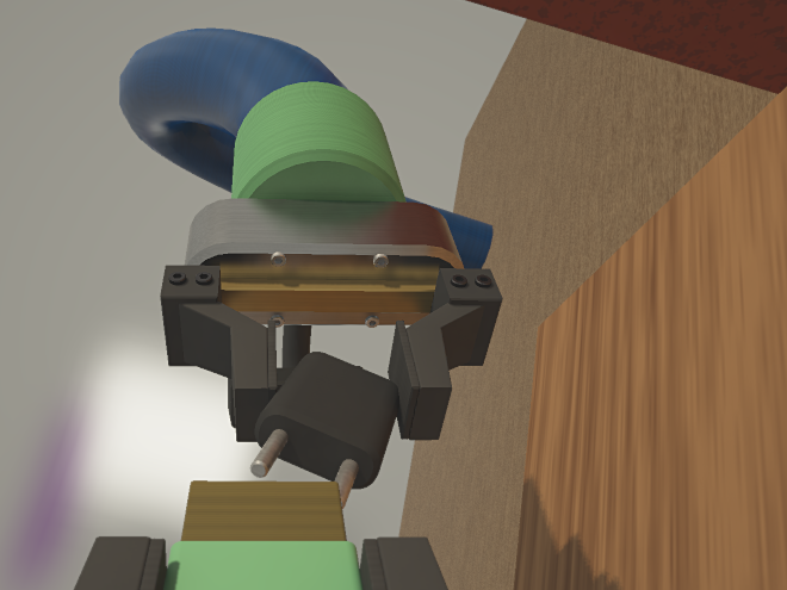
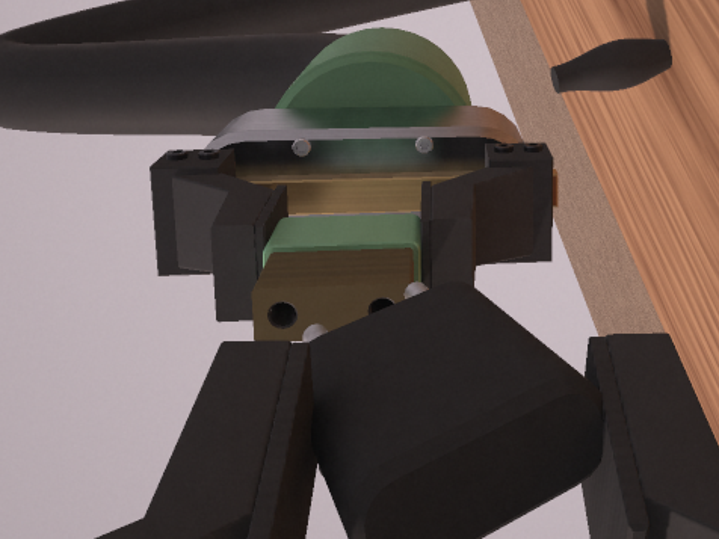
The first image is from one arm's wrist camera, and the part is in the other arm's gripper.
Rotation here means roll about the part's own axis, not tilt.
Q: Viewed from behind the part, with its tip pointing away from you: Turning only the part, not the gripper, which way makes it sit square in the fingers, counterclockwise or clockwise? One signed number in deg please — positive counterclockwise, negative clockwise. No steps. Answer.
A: -17

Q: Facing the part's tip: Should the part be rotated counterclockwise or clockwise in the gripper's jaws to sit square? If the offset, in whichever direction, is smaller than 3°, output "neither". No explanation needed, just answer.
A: counterclockwise

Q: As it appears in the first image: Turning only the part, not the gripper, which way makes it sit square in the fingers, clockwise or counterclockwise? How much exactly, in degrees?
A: counterclockwise, 17°

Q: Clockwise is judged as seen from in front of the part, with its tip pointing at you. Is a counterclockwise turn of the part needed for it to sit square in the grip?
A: yes
